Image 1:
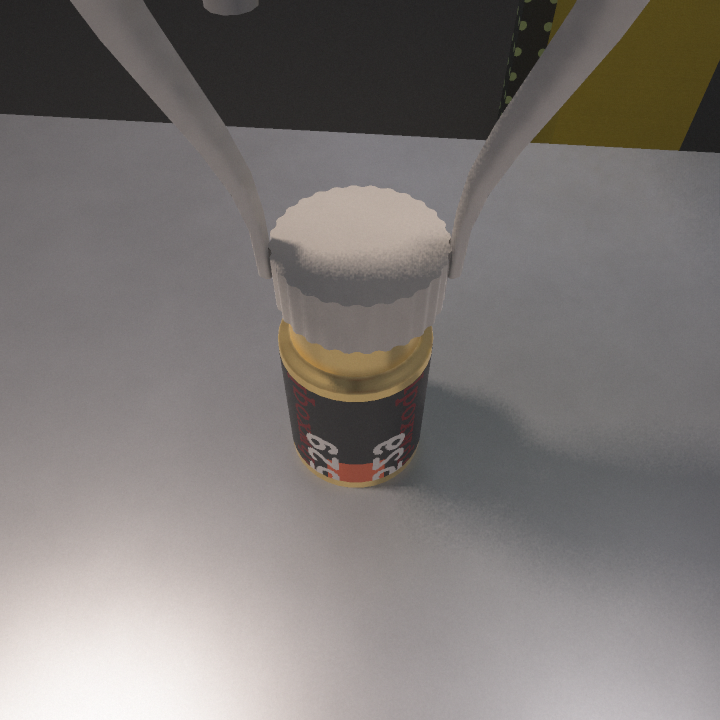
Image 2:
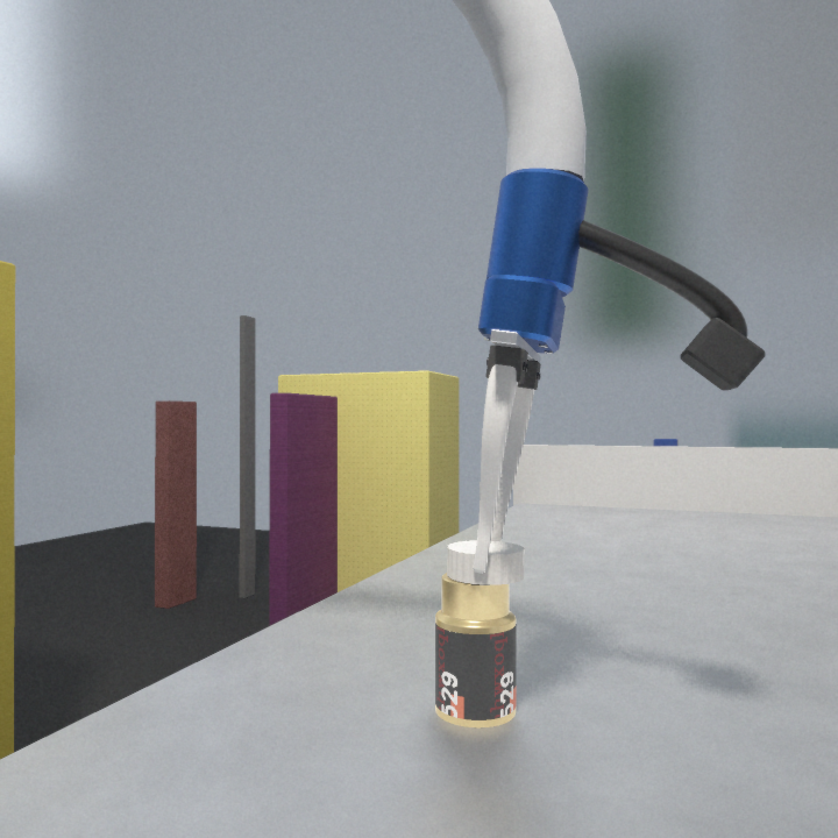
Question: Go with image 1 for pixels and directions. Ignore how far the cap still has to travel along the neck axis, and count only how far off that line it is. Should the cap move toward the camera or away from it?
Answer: away
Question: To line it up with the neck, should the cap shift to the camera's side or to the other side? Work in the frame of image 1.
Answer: the other side
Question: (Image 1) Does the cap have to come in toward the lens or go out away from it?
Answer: out
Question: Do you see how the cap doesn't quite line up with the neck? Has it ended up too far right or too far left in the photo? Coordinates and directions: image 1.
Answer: It's ended up too far right.
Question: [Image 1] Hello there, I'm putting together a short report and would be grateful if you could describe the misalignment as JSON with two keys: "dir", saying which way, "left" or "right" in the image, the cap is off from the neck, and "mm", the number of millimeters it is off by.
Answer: {"dir": "right", "mm": 1}
